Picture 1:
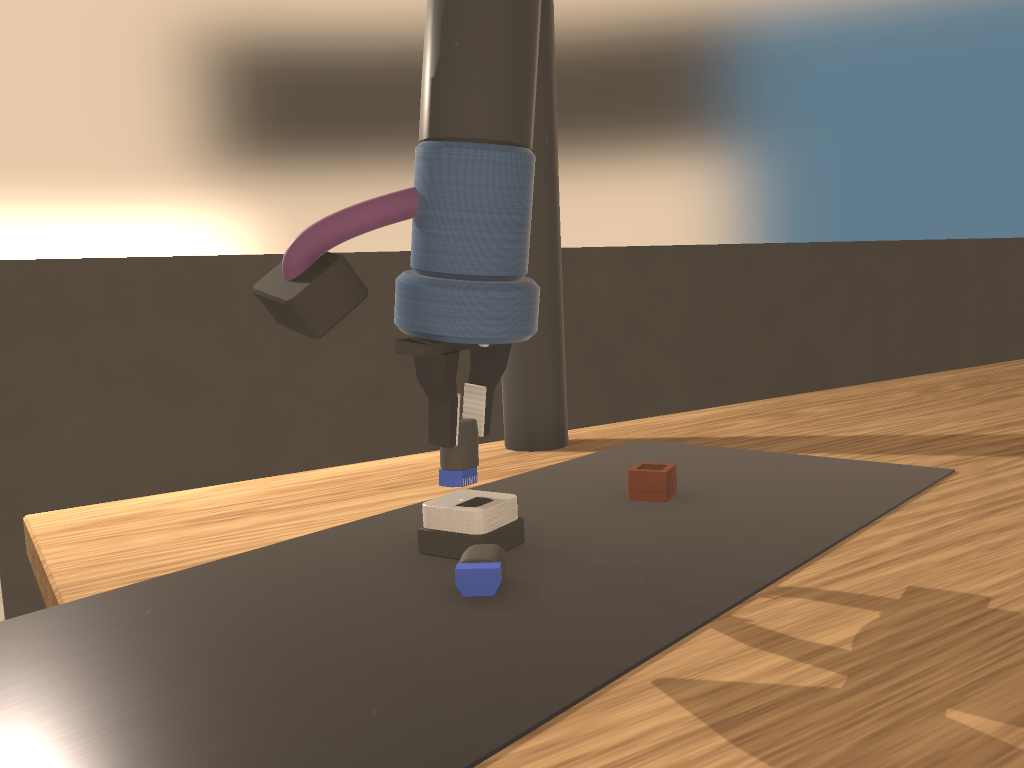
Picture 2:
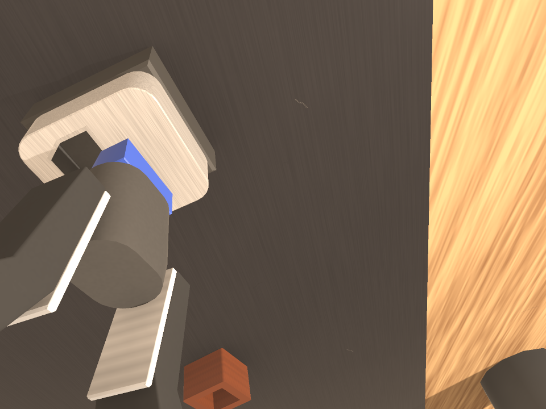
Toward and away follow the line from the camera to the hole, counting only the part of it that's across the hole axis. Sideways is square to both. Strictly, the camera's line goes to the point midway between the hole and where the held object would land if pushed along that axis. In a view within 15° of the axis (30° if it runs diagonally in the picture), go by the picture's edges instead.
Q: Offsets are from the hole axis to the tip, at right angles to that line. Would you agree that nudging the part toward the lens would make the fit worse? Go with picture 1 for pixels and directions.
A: No
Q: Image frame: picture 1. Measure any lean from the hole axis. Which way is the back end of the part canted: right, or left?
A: It's canted right.
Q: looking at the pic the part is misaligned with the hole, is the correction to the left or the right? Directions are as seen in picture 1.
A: to the right
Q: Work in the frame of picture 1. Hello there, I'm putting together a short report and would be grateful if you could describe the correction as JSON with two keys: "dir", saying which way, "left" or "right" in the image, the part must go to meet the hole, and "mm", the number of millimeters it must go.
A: {"dir": "right", "mm": 7.6}
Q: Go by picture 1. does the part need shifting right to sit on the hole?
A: yes
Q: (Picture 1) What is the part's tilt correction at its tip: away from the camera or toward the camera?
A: The tip needs 2.1° away from the camera.
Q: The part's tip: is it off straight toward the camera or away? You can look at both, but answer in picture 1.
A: Toward, by 2.1°.
